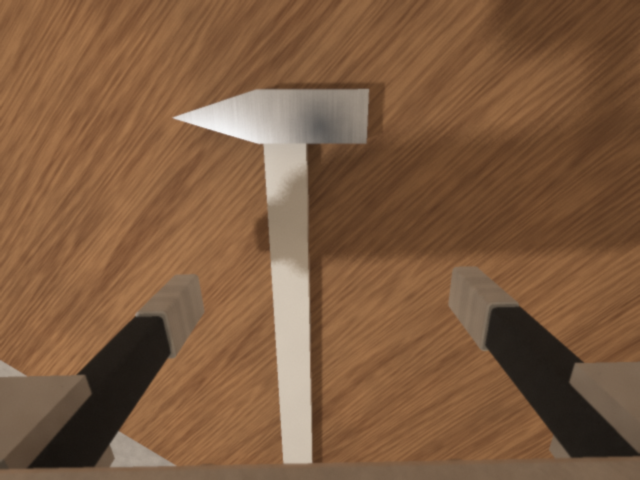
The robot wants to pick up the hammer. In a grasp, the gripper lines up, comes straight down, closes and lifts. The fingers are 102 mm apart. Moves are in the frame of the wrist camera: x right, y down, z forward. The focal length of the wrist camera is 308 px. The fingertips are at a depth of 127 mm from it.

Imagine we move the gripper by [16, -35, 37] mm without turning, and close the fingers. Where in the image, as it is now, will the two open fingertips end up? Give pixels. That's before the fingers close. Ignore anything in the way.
[258, 216] and [449, 210]

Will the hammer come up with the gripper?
Yes.

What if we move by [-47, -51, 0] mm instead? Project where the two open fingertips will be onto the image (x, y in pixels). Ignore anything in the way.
[88, 169] and [335, 161]
